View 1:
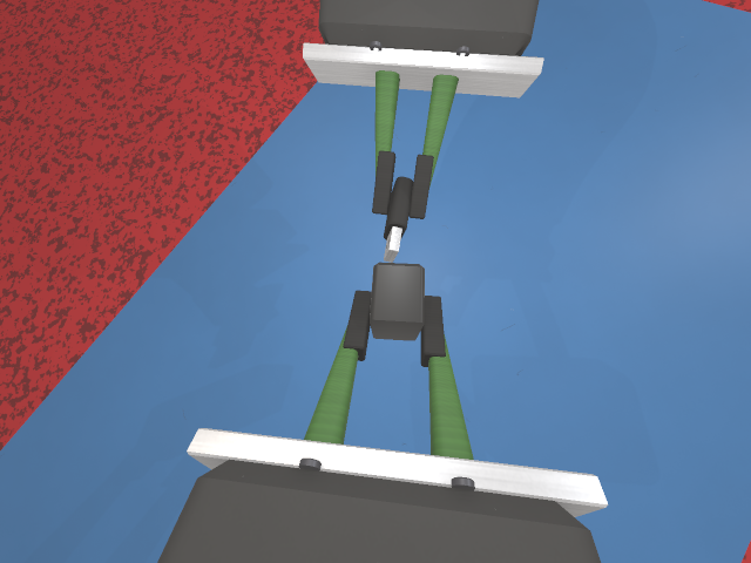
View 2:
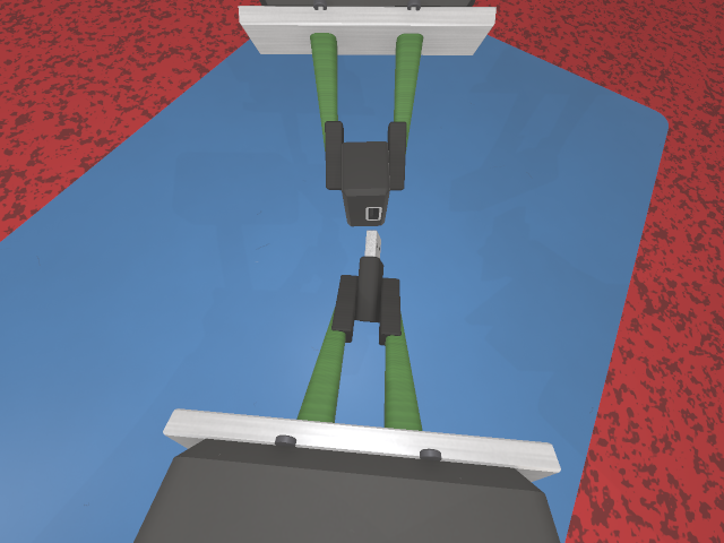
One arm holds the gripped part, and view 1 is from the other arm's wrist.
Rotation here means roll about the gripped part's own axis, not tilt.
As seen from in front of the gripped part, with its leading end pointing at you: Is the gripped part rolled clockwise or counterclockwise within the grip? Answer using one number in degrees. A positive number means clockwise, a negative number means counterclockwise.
12.0

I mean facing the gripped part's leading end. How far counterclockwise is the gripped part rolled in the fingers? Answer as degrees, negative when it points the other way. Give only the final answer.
-12.0

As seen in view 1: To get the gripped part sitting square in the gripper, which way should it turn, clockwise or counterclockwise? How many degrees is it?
counterclockwise, 12.0°

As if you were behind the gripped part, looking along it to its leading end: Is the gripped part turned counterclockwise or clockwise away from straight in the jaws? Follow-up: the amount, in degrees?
counterclockwise, 12.0°
